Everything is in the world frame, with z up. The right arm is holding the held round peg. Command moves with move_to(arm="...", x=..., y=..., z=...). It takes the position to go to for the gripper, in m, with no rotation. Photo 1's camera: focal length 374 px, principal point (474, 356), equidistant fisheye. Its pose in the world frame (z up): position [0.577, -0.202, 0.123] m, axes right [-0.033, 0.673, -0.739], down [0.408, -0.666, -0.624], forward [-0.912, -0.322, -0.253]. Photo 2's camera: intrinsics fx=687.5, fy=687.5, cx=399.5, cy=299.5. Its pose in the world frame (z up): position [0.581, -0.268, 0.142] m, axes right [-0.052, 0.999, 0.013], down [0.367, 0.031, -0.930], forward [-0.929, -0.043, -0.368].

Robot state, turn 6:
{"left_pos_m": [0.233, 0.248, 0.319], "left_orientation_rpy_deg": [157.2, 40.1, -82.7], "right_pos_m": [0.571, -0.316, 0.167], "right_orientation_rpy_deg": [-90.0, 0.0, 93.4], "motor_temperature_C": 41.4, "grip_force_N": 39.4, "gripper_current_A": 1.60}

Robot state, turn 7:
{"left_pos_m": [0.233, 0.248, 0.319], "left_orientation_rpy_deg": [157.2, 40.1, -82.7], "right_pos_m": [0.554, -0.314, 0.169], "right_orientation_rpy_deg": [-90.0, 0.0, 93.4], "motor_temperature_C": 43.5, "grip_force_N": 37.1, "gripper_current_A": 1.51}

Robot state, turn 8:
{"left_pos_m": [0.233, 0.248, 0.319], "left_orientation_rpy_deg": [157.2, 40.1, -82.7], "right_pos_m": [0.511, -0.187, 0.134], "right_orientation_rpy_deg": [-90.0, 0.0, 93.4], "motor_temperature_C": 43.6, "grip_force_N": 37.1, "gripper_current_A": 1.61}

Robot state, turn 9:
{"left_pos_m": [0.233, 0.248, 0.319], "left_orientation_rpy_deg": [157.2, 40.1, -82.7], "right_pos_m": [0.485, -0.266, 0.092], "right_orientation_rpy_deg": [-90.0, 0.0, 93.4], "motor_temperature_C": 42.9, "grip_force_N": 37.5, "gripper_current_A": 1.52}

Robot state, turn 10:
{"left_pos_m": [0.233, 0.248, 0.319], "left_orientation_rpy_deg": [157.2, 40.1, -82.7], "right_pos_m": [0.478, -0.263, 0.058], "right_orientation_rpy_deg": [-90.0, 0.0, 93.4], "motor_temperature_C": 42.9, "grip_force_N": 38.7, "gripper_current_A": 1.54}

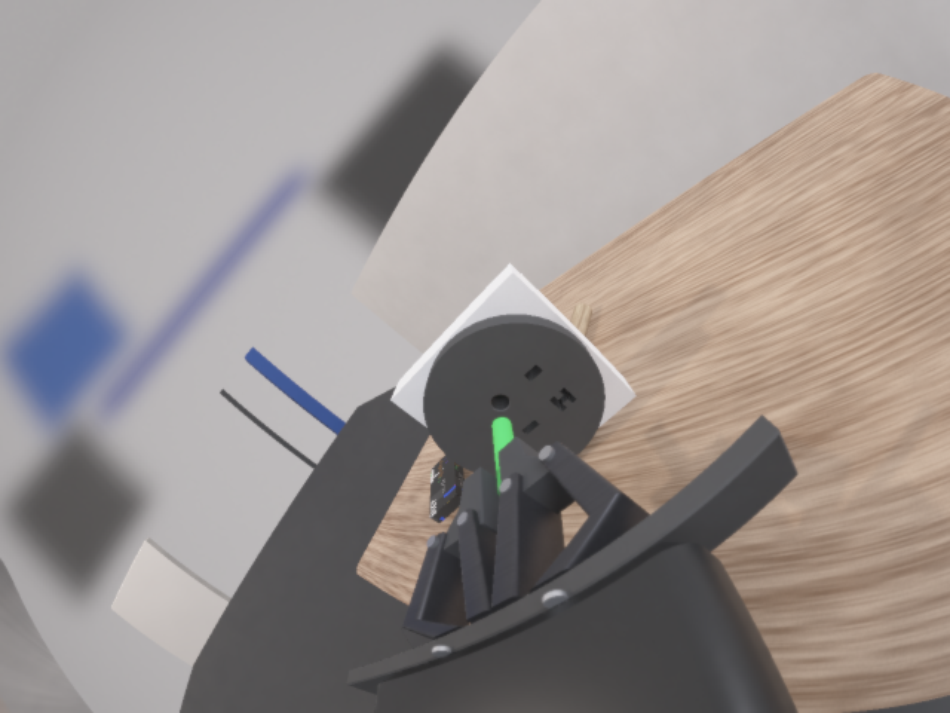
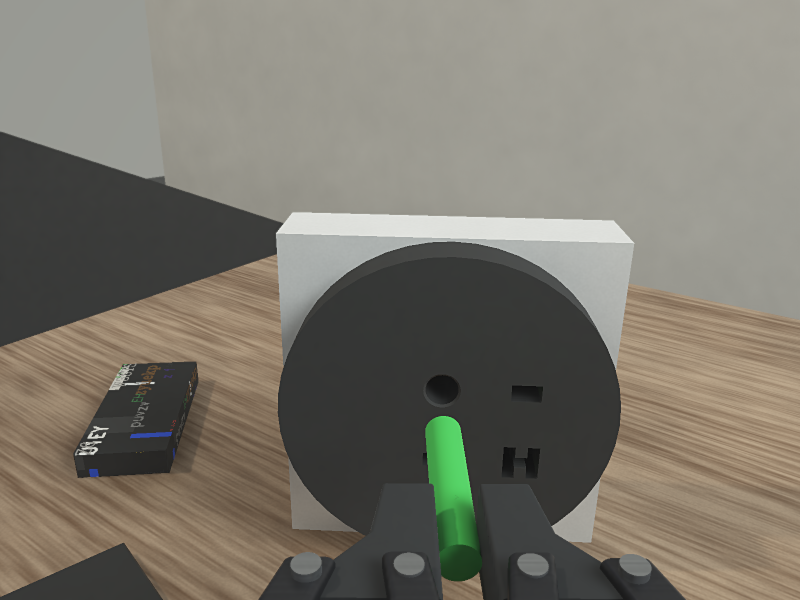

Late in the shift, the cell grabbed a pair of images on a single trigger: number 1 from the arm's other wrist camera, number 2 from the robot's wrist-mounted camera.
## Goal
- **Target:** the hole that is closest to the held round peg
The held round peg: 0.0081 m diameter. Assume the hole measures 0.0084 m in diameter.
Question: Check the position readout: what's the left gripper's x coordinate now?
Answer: 0.233 m
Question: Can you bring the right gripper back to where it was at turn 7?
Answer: move_to(arm="right", x=0.554, y=-0.314, z=0.169)
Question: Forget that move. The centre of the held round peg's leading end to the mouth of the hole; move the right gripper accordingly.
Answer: move_to(arm="right", x=0.459, y=-0.263, z=0.058)
